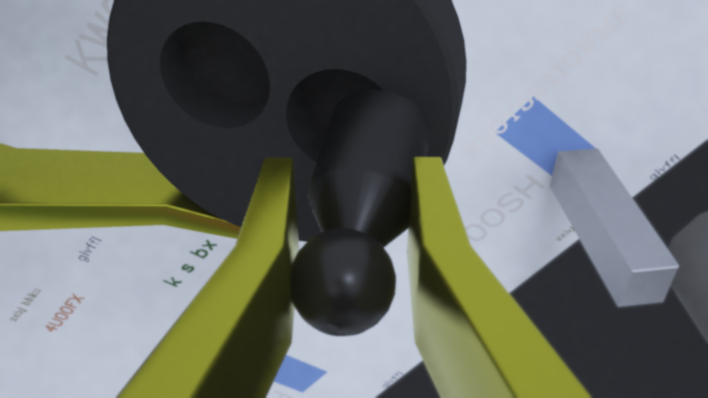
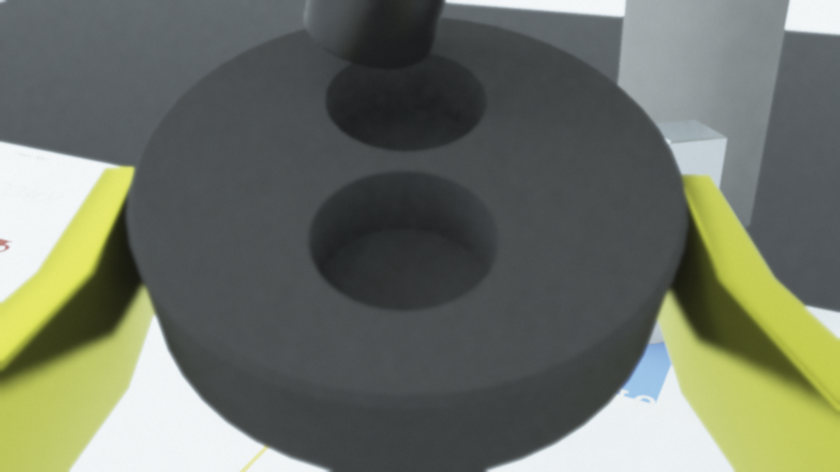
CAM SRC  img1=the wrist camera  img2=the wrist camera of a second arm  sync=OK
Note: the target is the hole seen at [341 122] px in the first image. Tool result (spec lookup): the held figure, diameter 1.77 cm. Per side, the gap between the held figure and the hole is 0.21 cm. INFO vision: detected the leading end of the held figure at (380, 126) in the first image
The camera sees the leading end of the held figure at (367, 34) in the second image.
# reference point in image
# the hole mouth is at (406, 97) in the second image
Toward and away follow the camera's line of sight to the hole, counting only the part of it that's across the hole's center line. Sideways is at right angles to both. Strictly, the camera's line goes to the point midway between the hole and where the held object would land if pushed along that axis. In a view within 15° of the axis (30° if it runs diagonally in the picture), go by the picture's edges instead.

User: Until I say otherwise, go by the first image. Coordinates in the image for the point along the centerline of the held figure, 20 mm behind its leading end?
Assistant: (359, 213)
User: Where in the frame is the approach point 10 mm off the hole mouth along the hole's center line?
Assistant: (328, 150)
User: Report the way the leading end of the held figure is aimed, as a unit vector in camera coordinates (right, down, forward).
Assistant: [0.19, -0.76, 0.62]
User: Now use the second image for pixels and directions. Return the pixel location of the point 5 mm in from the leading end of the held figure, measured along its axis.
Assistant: (375, 1)
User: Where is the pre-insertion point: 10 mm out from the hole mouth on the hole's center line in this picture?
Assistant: (406, 34)
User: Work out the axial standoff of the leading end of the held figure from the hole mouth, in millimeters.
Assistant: 5.1
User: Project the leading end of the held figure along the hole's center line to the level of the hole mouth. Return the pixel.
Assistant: (368, 65)
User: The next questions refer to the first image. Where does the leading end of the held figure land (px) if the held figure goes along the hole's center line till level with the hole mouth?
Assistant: (386, 112)
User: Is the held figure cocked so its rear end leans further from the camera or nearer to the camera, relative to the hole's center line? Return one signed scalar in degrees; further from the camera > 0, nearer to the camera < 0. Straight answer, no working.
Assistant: +13
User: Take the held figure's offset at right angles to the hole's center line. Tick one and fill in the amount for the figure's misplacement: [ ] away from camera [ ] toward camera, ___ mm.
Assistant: Toward camera, 5.9 mm
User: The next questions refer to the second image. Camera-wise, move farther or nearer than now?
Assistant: Nearer
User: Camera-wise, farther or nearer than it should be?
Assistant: Farther
